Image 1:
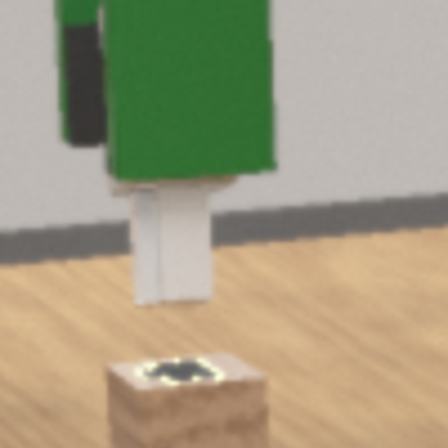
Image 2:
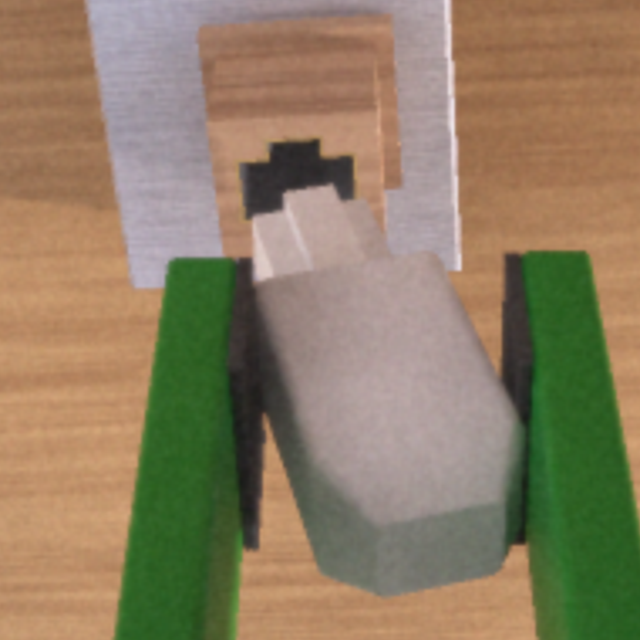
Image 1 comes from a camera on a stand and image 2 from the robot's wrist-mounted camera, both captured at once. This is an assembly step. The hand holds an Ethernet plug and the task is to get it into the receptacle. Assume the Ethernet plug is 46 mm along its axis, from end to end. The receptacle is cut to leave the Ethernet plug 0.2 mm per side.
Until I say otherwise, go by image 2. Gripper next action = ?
Tilt the Ethernet plug's rear end 14.8° to the left and 2.0° toward the viewer, pivoting on its leading end. Turn it 2.6° anticlockwise, as seen from its rear end. Move the Ethernet plug 1 mm to the left. Then push it straight in.
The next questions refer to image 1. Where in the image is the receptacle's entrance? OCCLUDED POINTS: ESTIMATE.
[185, 371]
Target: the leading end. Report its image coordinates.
[179, 304]
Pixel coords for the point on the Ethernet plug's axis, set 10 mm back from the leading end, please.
[175, 228]
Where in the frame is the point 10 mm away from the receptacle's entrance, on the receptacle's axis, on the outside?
[181, 296]
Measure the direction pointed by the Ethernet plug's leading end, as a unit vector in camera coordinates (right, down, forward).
[0.05, 1.00, 0.00]
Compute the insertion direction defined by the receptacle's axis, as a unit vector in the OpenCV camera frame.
[0.02, 0.97, 0.25]
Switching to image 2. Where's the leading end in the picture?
[309, 232]
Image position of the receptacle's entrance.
[298, 187]
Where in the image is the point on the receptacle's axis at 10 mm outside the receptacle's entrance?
[295, 239]
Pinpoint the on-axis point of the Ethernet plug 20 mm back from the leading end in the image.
[359, 354]
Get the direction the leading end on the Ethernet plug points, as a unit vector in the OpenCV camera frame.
[-0.27, -0.60, 0.75]
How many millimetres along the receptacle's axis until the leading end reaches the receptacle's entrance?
9 mm
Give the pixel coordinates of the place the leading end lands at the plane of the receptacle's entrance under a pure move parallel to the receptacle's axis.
[311, 187]
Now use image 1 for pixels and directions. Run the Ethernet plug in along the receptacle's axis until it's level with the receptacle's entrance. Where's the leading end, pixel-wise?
[183, 369]
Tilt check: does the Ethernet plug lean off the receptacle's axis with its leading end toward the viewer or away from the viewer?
toward
